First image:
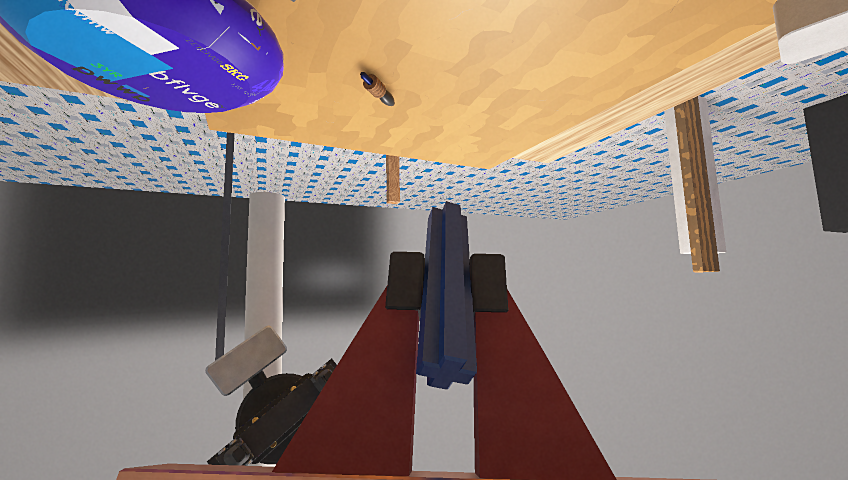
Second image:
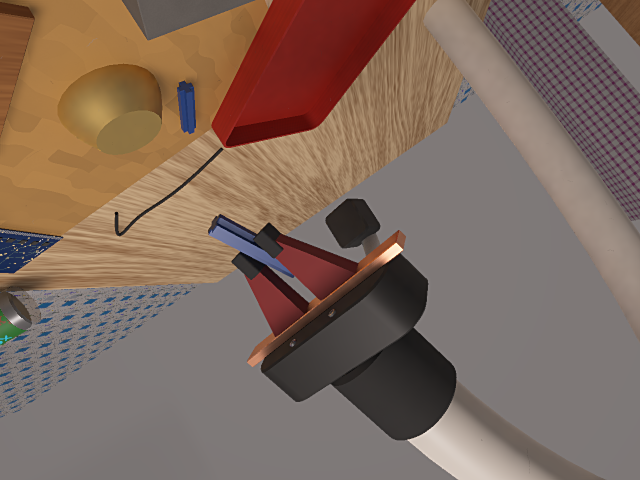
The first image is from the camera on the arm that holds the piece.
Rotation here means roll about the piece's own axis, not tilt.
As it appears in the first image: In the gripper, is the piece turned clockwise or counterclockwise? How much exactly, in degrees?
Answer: Clockwise, 16.8°
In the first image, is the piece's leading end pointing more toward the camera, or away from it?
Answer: Away
